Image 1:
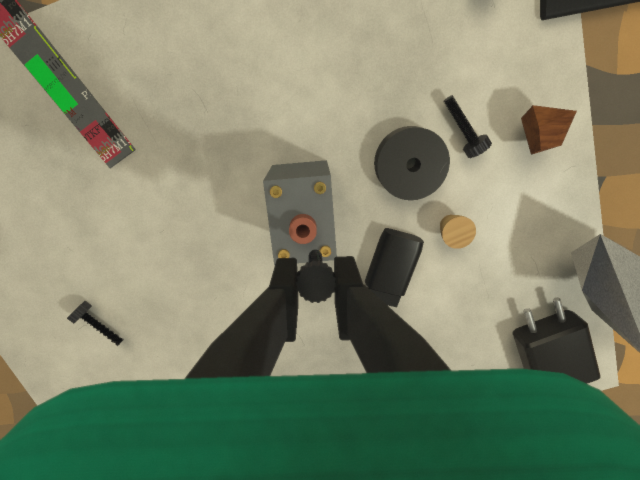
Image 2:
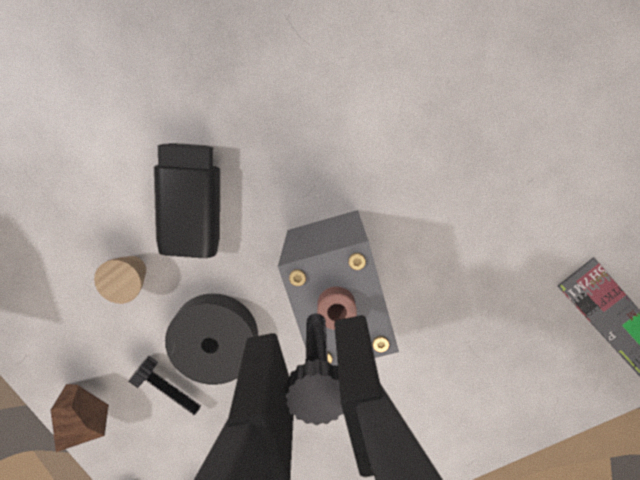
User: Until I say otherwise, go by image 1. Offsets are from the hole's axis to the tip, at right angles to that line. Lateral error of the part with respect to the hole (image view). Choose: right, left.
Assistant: Right
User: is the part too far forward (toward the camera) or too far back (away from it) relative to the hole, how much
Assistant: too far back, 5.8 mm
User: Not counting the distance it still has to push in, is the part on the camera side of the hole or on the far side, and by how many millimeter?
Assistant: On the far side, 5.8 mm.
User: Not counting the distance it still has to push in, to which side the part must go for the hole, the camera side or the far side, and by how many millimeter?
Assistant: To the camera side, 5.8 mm.
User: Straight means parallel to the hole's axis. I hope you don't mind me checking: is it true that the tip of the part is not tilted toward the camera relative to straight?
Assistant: Yes
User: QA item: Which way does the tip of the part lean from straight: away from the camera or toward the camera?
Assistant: The tip leans 5° away from the camera.
